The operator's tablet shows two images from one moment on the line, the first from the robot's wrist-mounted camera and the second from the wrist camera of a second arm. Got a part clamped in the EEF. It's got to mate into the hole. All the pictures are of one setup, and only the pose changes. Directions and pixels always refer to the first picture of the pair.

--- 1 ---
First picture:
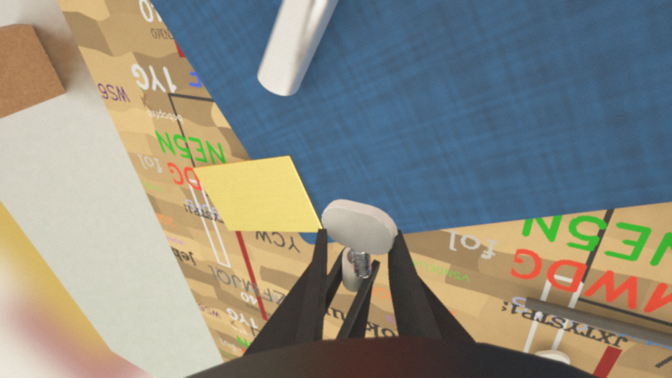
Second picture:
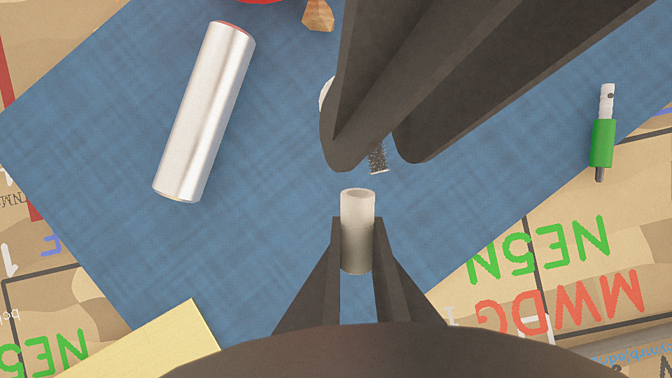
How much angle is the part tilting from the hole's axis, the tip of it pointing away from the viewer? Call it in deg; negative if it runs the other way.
-19
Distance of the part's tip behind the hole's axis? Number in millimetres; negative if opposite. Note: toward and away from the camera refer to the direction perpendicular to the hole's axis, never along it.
-8.8
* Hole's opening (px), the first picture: [356, 256]
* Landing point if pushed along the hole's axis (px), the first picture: [361, 280]

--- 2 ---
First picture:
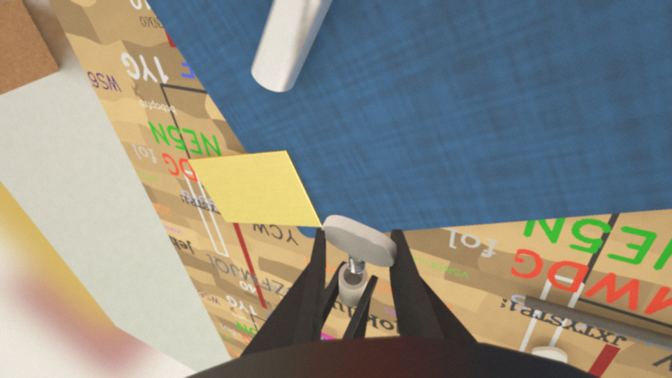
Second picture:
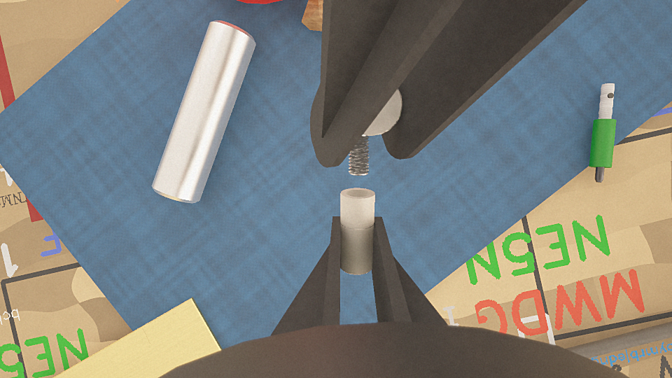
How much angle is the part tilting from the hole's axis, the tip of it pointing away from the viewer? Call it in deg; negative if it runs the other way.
-1
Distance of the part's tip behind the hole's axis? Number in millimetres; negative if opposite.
+1.7
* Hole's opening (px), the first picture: [353, 275]
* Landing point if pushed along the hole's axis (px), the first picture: [356, 271]
